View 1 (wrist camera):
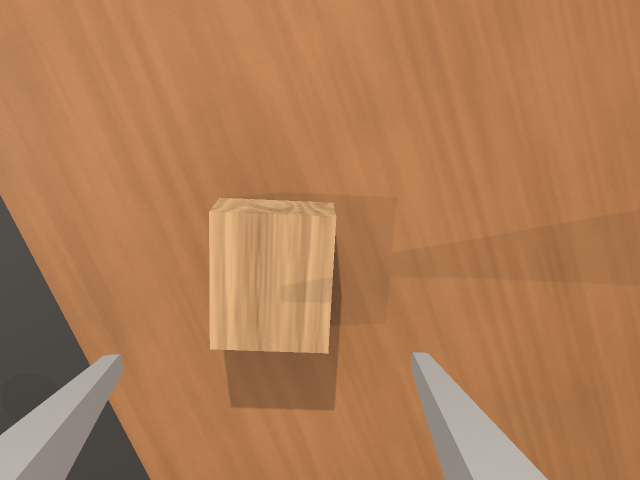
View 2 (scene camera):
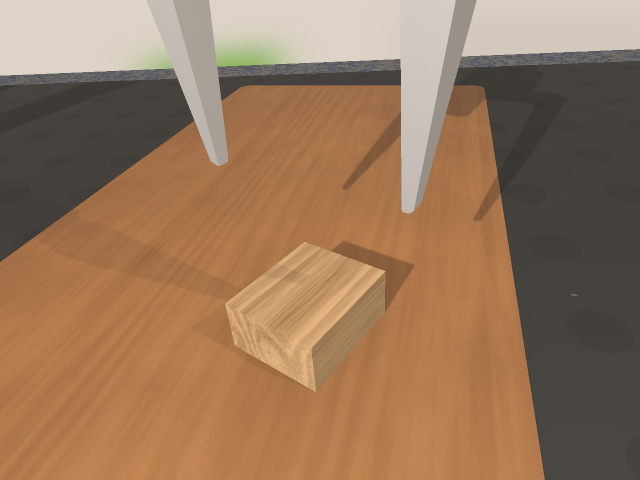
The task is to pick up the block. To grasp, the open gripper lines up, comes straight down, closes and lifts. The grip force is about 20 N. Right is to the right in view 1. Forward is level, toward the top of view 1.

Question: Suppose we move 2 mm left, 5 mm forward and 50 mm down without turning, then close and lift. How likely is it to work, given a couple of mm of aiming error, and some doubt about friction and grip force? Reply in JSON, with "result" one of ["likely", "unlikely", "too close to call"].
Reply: {"result": "likely"}

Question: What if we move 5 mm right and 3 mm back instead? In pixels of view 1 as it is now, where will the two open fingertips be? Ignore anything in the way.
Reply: (142, 372) and (429, 369)
